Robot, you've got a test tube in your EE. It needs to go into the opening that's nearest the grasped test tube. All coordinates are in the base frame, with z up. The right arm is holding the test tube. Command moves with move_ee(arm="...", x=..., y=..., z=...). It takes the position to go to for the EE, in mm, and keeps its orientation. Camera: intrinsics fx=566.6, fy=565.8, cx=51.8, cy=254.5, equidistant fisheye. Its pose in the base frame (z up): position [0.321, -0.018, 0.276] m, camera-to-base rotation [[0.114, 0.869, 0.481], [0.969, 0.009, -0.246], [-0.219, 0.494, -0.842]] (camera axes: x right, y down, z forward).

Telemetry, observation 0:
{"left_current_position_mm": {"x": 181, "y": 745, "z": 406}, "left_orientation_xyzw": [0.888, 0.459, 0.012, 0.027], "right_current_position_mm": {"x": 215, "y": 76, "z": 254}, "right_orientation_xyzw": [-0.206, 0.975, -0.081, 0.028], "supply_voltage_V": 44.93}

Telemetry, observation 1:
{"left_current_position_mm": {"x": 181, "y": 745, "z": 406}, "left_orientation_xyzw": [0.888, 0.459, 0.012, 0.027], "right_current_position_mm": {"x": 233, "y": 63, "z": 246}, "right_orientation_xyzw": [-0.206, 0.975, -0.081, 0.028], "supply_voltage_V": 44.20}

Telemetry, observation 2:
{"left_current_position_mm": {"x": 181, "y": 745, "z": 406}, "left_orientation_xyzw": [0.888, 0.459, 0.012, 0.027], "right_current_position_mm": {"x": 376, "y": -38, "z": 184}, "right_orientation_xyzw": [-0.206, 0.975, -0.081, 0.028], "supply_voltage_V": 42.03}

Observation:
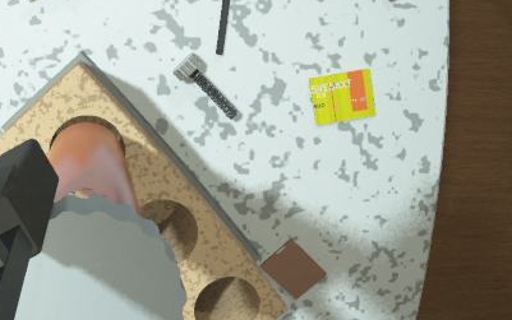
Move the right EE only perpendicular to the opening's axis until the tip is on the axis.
move_ee(arm="right", x=375, y=-38, z=184)
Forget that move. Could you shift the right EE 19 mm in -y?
move_ee(arm="right", x=376, y=-57, z=184)
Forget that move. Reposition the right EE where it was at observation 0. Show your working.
Now at {"x": 376, "y": -38, "z": 184}
Move by {"x": -161, "y": 114, "z": 70}
x: 376 - 161 = 215
y: -38 + 114 = 76
z: 184 + 70 = 254
Final answer: move_ee(arm="right", x=215, y=76, z=254)
